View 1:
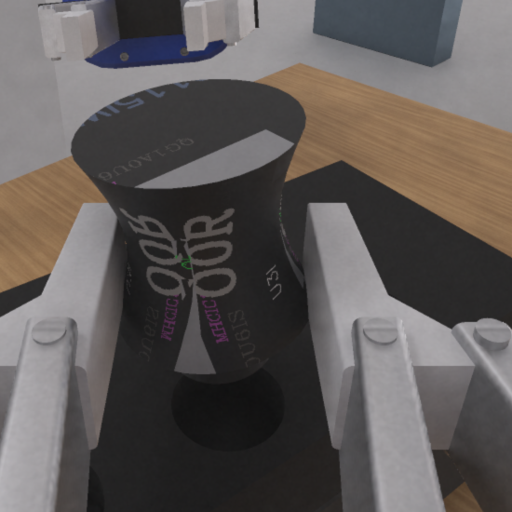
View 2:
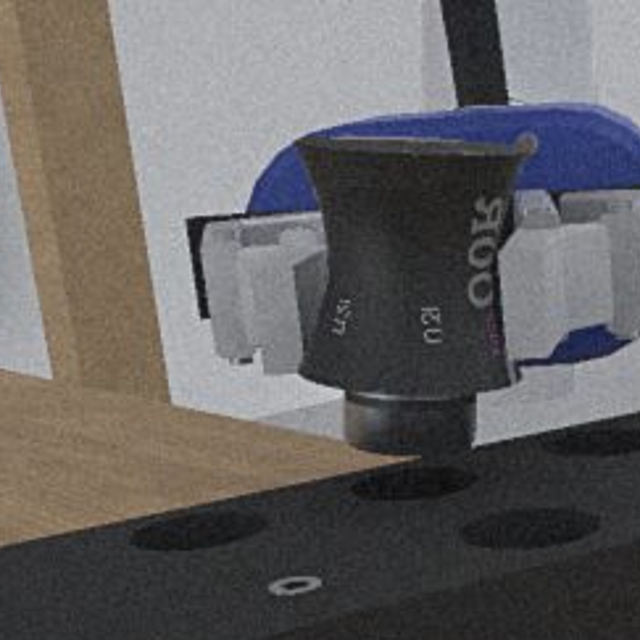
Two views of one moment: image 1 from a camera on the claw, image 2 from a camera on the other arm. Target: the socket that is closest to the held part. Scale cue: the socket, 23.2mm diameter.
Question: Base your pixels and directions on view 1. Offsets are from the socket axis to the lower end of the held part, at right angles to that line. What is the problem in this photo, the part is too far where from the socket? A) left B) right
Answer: A

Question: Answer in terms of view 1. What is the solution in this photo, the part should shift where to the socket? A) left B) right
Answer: B

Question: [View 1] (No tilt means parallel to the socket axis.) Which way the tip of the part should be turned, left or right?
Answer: It should be turned to the left.

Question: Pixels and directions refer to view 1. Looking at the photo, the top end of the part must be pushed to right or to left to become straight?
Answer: right

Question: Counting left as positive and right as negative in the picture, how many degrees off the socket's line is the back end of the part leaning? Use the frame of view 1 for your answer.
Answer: 7°

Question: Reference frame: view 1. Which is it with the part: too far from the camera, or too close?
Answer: Too far from the camera, 7.2 mm.
